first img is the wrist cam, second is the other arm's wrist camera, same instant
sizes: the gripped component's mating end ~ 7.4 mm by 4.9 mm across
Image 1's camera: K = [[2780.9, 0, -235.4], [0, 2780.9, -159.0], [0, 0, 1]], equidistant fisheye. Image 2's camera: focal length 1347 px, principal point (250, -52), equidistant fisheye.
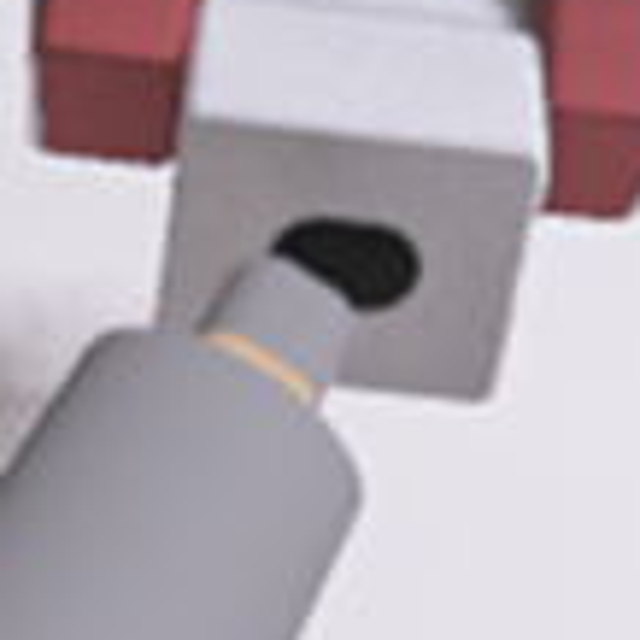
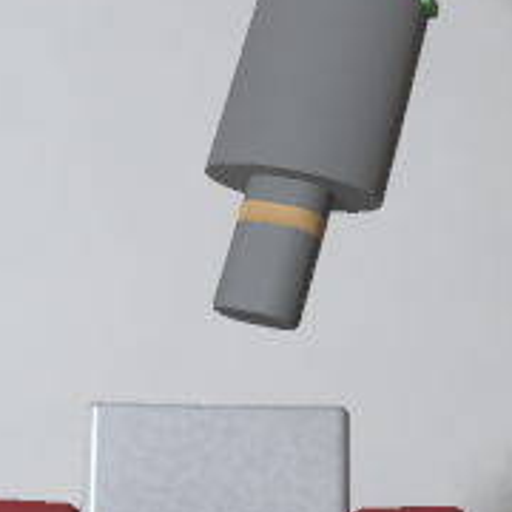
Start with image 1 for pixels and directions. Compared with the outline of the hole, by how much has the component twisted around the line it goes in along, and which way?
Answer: Clockwise, 21°.

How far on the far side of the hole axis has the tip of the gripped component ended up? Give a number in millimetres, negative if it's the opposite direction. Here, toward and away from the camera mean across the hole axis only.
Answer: -2.4

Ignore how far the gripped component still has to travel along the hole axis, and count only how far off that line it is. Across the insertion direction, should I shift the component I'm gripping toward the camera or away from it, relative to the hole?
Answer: I should shift it away from the camera.

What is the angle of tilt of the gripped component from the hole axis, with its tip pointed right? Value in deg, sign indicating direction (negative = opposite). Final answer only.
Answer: +15

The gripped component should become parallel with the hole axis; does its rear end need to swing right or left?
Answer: right
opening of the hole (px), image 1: (344, 265)
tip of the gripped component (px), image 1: (291, 308)
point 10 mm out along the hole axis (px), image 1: (340, 372)
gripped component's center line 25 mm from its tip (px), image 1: (126, 600)
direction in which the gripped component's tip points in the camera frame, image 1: [0.44, -0.39, 0.80]
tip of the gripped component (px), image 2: (254, 318)
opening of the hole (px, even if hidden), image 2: (216, 416)
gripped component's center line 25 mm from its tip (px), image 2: (331, 45)
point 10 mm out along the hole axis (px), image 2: (218, 297)
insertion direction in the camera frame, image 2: [-0.01, 0.90, -0.44]
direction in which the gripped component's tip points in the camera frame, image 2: [-0.27, 0.85, -0.45]
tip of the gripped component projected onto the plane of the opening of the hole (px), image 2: (253, 414)
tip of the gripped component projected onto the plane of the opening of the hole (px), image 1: (296, 226)

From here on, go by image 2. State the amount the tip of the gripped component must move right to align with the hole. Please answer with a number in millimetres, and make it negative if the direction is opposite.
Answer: -3.0

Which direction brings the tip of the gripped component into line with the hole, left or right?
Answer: left
